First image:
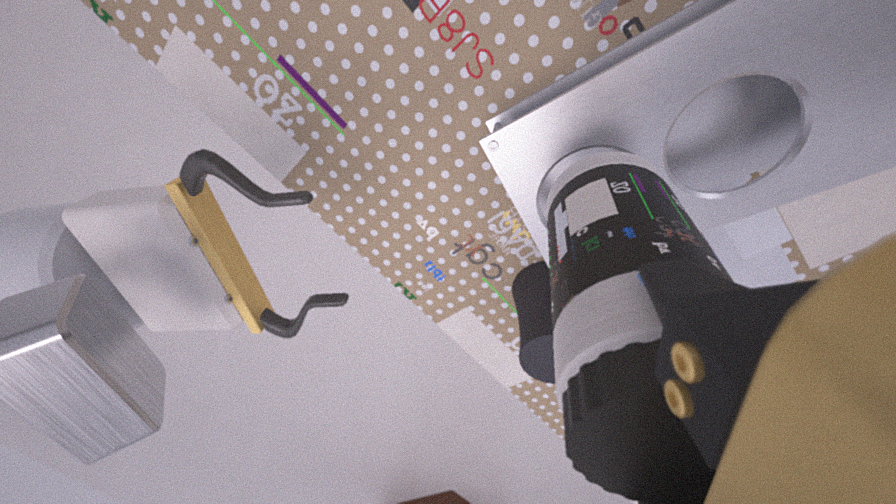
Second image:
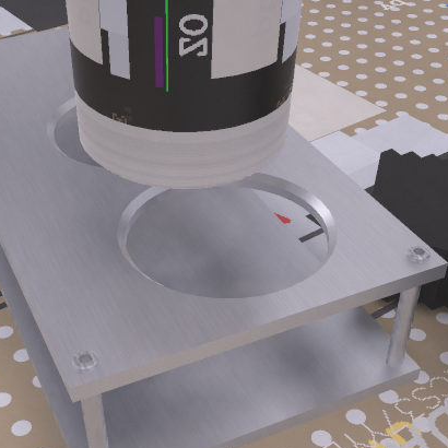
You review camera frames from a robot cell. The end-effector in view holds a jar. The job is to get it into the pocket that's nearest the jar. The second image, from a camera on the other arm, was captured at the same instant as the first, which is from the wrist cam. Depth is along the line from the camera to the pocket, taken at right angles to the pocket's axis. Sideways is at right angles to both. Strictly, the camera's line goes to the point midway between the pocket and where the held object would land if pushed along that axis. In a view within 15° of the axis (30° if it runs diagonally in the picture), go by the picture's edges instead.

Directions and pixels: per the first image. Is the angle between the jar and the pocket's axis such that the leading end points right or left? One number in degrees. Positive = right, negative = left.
1.9

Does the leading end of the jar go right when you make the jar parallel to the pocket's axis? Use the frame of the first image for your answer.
No

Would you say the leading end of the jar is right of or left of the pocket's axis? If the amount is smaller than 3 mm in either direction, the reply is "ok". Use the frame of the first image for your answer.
Right

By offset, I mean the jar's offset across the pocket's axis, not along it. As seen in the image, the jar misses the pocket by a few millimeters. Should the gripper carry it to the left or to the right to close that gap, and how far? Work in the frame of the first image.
To the left, 4.1 mm

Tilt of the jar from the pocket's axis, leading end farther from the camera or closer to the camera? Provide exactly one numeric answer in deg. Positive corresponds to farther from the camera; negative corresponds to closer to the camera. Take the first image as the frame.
-1.1

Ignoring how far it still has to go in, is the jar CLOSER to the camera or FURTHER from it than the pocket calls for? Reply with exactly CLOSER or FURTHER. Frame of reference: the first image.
CLOSER

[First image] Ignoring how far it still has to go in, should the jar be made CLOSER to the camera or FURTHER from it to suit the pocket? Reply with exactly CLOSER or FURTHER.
FURTHER
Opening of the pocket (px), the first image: (592, 199)
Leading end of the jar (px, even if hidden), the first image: (603, 203)
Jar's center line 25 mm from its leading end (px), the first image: (612, 231)
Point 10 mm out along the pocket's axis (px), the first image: (595, 207)
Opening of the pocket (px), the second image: (226, 227)
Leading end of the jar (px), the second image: (183, 135)
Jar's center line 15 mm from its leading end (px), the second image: (183, 80)
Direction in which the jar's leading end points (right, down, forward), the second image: [-0.02, 0.73, 0.68]
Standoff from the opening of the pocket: 28.9 mm
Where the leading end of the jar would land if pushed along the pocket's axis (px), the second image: (185, 228)
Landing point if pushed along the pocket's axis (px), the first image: (593, 180)

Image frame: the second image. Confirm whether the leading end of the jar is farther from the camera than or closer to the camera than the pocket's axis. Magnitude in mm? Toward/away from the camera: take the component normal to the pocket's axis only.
0.3 mm closer
